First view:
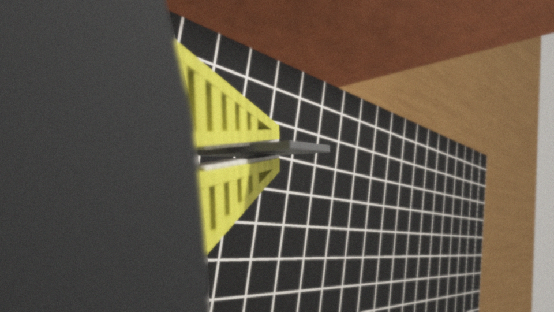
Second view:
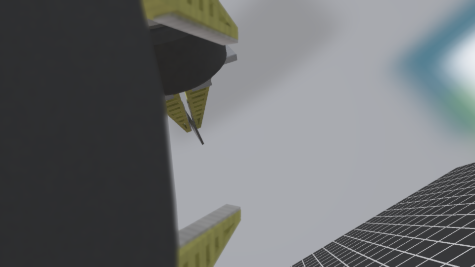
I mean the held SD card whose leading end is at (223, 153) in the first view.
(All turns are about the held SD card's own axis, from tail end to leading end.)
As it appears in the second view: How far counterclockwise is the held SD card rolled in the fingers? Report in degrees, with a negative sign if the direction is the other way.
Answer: 6
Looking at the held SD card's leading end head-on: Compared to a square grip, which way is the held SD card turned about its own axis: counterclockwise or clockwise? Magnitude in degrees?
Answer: counterclockwise, 6°
